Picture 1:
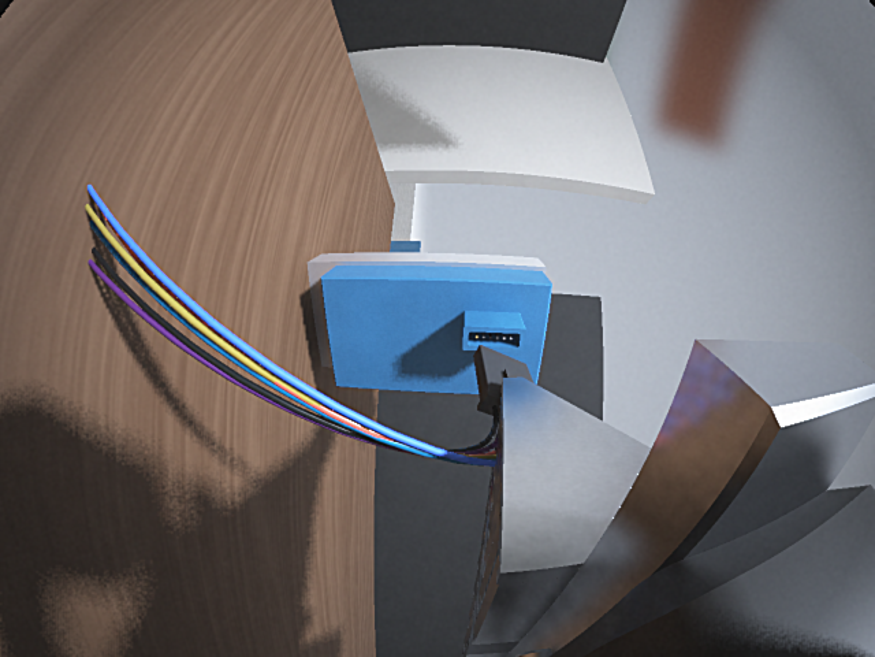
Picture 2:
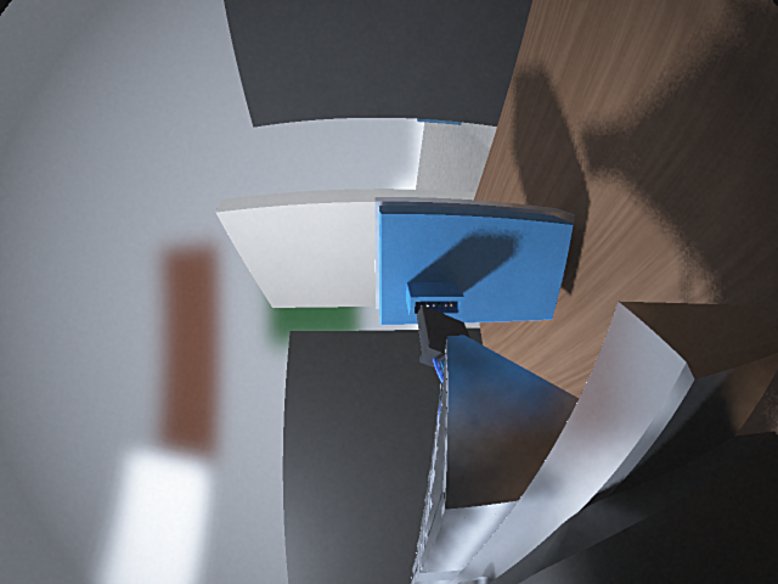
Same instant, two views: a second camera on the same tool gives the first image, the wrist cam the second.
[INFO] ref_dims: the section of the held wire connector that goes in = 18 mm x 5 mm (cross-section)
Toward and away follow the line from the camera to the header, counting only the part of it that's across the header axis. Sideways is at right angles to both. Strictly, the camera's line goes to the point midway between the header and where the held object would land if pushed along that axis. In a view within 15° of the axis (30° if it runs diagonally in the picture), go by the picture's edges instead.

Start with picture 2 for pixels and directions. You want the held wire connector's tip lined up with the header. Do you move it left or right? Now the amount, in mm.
Right, 0.5 mm
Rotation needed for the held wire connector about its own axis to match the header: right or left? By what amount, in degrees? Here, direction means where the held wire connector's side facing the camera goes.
Left, 24 deg
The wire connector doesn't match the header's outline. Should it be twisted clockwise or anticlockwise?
anticlockwise
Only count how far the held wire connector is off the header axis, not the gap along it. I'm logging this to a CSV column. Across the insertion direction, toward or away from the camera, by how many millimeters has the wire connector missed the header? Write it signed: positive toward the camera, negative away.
1.8
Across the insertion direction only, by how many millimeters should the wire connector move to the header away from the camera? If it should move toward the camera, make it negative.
+1.8 mm
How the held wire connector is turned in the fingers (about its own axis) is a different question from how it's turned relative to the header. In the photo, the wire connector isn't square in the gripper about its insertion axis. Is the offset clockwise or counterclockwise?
Clockwise
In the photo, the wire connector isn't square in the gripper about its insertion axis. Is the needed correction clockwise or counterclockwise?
Counterclockwise
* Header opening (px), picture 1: (494, 339)
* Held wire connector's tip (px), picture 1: (500, 360)
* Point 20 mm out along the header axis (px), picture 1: (499, 368)
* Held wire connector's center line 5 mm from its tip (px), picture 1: (502, 368)
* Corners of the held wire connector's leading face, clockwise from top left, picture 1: (479, 343), (526, 363), (519, 375), (472, 356)
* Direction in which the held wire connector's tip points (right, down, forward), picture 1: [0.01, -0.46, 0.89]
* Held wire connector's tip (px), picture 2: (440, 318)
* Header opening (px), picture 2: (437, 307)
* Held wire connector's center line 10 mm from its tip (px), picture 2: (444, 333)
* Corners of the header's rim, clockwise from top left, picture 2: (415, 301), (460, 300), (458, 313), (414, 313)
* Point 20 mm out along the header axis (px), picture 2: (448, 333)
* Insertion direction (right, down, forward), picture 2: [-0.06, -0.45, 0.89]
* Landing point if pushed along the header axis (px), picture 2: (434, 304)
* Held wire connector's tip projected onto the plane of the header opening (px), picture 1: (497, 343)
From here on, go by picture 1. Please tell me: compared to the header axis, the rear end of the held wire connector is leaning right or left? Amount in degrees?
Right, 3 deg
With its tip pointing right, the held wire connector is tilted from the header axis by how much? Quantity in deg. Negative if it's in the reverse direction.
-3
